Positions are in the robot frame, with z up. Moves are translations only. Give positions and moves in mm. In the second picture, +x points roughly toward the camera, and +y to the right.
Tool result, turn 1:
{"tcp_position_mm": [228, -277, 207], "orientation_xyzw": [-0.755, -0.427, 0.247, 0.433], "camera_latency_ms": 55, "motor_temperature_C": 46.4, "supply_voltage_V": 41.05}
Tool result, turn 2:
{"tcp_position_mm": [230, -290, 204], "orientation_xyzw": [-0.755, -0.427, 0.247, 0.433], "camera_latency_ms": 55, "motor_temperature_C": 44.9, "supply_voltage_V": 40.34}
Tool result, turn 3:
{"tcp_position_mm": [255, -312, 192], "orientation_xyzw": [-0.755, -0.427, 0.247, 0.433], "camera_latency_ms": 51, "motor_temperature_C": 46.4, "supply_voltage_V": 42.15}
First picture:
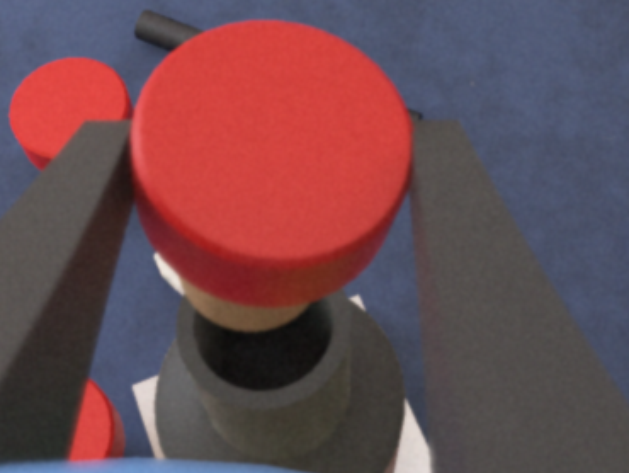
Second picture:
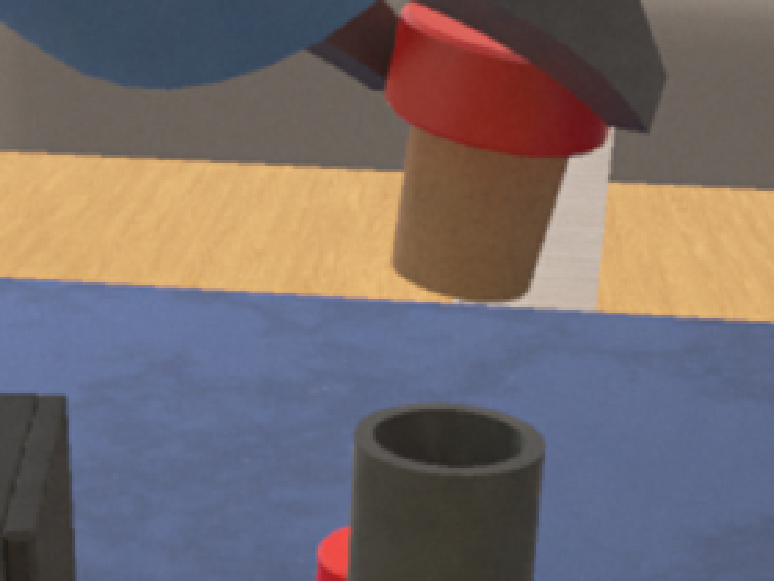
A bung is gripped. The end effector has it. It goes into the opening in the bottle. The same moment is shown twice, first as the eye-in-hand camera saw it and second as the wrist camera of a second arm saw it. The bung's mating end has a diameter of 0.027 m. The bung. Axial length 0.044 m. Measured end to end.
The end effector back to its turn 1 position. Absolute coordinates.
[228, -277, 207]

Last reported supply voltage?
42.15 V

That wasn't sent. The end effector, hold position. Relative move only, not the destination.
[0, 0, 0]
